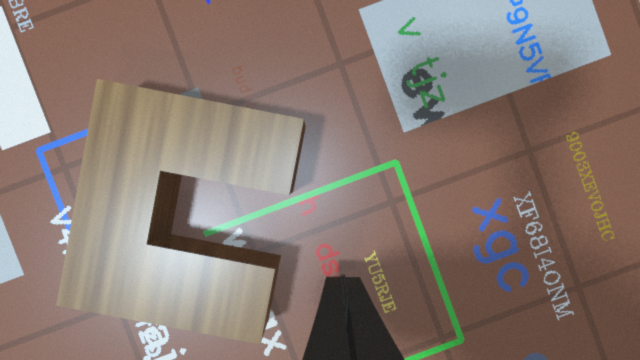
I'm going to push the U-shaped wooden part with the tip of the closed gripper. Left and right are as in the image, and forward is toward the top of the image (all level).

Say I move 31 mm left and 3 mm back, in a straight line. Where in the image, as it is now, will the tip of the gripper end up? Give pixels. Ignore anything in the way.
(258, 297)

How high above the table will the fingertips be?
12 mm

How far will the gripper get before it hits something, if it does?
About 19 mm

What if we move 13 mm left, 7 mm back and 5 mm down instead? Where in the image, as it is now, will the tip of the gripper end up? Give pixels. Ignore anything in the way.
(306, 302)

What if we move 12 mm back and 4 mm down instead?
(341, 316)

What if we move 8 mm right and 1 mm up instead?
(362, 288)

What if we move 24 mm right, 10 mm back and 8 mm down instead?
(402, 306)

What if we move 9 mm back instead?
(342, 311)
